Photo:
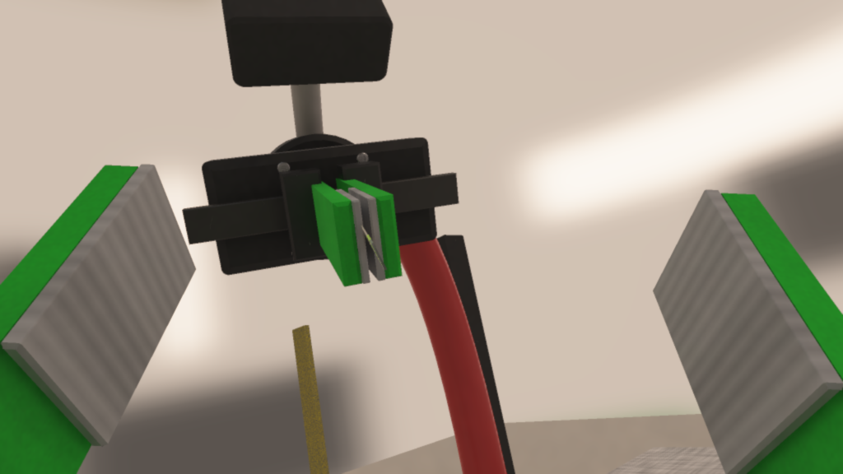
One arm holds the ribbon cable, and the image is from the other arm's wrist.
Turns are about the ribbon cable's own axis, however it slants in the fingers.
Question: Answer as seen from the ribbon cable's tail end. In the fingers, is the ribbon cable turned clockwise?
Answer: Yes
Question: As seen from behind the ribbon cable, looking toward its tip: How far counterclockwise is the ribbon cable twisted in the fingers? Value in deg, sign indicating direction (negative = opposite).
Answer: -19
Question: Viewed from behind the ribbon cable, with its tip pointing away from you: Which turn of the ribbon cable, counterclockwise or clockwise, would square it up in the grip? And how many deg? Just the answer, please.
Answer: 19 degrees counterclockwise
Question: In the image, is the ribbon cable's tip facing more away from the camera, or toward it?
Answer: Toward
